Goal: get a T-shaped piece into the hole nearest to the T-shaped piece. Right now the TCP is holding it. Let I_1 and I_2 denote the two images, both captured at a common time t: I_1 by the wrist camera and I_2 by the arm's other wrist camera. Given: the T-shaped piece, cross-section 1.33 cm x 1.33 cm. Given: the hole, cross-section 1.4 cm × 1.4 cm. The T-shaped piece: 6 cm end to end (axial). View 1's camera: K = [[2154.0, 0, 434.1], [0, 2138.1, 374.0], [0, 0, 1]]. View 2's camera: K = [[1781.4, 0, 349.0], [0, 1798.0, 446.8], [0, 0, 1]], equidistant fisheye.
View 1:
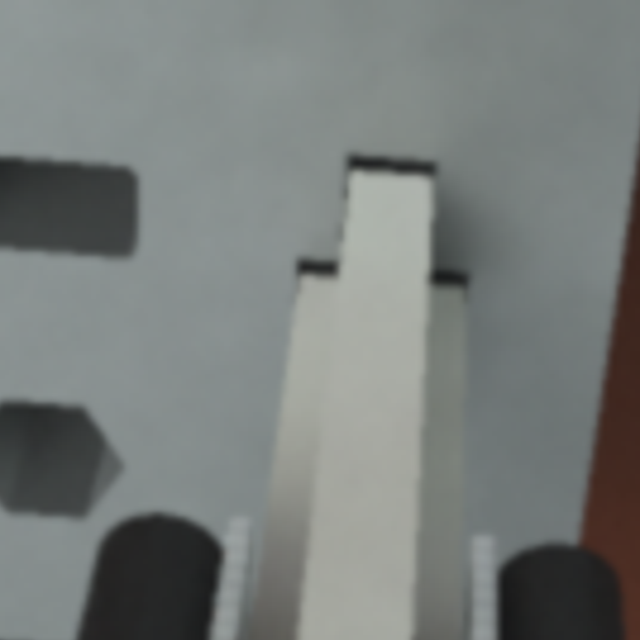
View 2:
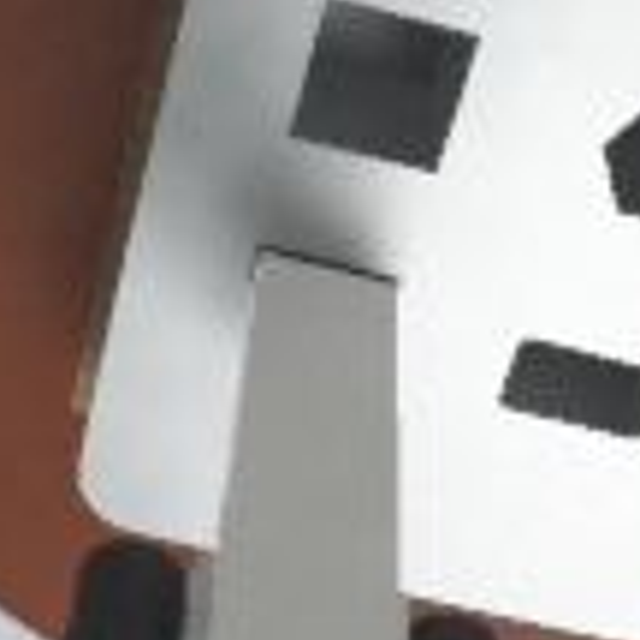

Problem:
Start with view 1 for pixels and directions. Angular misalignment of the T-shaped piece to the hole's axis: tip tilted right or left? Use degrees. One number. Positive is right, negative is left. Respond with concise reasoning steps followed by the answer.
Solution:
Tip at (386, 247)
30 mm back along its center line: (368, 472)
If it were straight, that would be at (366, 471)
The difference has a component of 2.2 px right
At about 14.82 px/mm, that's 2.2 / 14.82 = 0.1 mm
Its tail end leans asin(0.1 / 30) = 0° that way
Answer: 0
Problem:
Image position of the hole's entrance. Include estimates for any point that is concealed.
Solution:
(386, 234)
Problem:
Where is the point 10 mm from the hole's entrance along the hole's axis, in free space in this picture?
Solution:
(380, 300)
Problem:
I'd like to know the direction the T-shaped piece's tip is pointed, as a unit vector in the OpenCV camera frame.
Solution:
[0.02, -0.56, 0.83]
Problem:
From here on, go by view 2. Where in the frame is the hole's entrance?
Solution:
(312, 323)
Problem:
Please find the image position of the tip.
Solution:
(311, 328)
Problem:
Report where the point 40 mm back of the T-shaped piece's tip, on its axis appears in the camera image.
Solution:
(291, 593)
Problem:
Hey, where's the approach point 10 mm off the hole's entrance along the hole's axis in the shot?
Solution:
(308, 378)
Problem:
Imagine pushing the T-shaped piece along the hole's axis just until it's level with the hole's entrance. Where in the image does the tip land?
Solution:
(312, 320)
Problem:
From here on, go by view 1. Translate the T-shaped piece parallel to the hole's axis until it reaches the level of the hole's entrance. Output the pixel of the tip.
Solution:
(386, 237)
